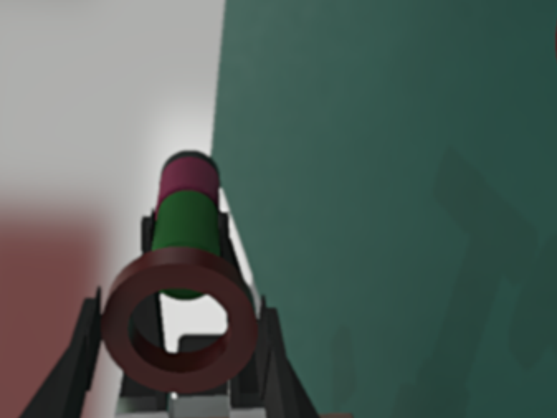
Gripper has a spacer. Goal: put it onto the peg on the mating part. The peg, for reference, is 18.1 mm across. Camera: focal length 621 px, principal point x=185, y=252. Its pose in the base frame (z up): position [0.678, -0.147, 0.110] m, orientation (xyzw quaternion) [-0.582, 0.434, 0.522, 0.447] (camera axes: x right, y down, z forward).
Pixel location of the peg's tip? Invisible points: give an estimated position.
x=184, y=276

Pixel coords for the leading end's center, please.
x=180, y=312

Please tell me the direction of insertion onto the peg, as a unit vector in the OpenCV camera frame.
[0.03, -0.50, 0.87]

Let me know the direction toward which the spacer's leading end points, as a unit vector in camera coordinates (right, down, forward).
[0.05, -0.47, 0.88]

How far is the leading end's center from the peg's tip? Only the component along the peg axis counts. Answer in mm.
7.1 mm

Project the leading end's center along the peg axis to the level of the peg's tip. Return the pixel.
x=181, y=296

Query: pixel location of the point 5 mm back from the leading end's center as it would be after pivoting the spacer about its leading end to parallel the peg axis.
x=180, y=324

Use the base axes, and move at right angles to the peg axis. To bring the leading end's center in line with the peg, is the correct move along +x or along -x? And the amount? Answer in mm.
+x, 5.8 mm

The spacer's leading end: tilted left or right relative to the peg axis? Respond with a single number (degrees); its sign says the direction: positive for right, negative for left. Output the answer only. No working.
+1

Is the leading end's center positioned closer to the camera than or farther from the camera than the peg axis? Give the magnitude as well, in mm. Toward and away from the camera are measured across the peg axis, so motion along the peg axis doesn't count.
Farther, 6.1 mm

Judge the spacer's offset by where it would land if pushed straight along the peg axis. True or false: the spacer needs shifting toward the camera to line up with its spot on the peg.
True

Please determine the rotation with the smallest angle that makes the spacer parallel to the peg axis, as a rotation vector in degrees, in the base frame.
[1, 0, -2]

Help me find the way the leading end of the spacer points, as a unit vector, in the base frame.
[0.26, 0.96, -0.06]
